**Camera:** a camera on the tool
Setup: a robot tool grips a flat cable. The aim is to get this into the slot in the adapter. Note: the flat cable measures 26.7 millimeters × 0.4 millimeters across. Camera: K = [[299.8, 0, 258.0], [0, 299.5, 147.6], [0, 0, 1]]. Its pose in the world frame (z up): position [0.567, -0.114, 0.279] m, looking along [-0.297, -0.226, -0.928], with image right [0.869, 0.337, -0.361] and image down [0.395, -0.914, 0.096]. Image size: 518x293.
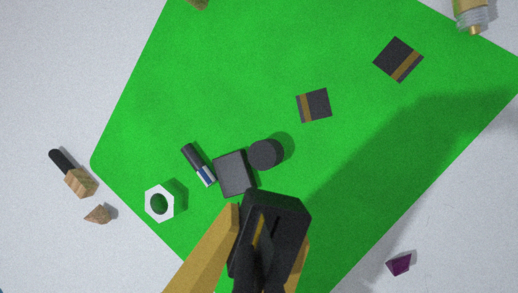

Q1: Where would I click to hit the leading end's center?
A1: [251, 237]
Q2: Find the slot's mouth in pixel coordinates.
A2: [268, 244]
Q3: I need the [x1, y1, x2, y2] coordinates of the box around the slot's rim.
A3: [257, 216, 280, 270]
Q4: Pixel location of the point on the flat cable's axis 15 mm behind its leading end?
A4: [257, 259]
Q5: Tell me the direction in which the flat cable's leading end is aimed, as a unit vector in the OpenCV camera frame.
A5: [-0.15, -0.26, 0.95]
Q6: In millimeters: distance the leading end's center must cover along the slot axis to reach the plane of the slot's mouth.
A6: 2.3 mm
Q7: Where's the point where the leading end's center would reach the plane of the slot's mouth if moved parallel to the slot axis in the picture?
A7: [250, 234]
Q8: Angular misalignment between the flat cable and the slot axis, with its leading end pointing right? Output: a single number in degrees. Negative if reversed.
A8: 1
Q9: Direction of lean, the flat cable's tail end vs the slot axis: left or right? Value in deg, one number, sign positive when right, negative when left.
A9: -1
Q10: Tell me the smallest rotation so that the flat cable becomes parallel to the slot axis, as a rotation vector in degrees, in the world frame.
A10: [1, 2, -1]
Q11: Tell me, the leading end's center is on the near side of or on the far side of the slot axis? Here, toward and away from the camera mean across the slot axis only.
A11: near side
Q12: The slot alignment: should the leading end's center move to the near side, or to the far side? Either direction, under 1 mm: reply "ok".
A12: far side
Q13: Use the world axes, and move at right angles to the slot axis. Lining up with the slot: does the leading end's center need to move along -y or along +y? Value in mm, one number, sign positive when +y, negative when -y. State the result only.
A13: -3.1
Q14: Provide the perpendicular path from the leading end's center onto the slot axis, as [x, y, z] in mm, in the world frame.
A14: [7.8, -3.1, -5.2]
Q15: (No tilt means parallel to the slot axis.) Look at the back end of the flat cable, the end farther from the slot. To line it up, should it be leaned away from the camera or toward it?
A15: Away
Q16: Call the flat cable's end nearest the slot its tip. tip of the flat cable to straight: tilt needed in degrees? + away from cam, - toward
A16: -2°
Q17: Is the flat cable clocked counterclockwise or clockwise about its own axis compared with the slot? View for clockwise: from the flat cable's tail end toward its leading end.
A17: counterclockwise
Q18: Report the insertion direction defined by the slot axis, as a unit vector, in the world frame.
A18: [-0.55, 0.00, -0.83]
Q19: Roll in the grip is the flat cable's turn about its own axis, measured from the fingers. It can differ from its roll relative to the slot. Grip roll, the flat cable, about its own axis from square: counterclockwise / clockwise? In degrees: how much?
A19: 15 degrees clockwise
